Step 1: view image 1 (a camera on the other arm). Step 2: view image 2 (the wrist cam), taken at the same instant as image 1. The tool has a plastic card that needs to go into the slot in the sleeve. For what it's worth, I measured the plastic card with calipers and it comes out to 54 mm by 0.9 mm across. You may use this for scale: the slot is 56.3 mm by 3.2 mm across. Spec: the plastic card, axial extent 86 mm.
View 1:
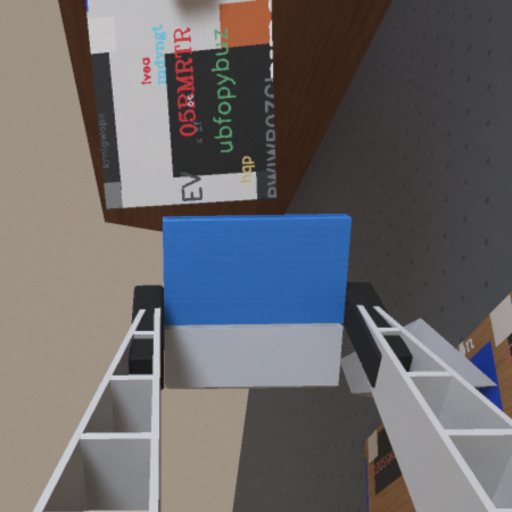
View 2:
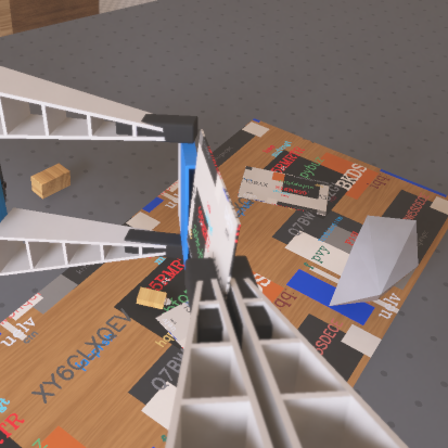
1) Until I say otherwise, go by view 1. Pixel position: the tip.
[189, 203]
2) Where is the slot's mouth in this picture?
[255, 216]
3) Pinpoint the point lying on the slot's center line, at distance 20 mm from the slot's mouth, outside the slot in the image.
[257, 152]
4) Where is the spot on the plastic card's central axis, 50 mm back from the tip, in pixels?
[179, 34]
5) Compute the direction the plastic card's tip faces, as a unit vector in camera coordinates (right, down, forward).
[0.08, 0.96, 0.25]
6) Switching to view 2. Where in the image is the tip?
[194, 187]
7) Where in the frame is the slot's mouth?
[191, 222]
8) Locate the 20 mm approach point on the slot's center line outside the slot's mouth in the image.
[195, 245]
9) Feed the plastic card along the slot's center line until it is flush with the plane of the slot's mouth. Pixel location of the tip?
[193, 183]
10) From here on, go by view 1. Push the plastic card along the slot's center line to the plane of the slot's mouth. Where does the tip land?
[189, 217]
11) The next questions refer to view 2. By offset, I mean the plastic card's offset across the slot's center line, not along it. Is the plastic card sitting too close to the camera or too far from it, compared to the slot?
Too close
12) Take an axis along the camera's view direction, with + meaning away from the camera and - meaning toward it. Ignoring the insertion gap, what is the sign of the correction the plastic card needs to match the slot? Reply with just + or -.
+
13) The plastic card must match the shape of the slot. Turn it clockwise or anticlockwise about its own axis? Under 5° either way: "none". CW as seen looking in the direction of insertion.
anticlockwise
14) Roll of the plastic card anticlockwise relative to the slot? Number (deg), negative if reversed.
-6
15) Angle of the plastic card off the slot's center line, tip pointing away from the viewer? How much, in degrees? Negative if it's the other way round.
3
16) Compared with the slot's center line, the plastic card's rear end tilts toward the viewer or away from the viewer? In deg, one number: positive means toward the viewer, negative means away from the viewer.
3
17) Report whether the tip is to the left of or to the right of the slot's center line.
right
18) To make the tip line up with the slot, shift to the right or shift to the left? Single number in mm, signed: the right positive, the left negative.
-4
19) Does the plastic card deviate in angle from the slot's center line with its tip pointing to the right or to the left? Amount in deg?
left, 3°
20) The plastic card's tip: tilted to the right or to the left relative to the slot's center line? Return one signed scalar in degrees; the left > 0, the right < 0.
3
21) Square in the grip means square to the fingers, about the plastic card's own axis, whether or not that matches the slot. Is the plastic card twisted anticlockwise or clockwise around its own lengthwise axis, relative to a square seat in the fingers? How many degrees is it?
clockwise, 6°
